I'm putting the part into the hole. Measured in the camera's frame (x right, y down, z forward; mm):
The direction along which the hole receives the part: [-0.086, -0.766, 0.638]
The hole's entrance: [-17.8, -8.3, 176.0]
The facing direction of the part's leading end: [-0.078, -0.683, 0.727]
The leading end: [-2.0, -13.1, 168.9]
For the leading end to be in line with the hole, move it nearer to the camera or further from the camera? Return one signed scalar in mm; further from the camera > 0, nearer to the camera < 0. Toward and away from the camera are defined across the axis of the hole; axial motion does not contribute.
8.5
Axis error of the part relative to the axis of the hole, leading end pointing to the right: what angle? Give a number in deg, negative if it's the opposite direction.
0.4
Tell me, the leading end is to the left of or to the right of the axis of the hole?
Right
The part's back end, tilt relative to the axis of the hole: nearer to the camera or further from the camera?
Nearer
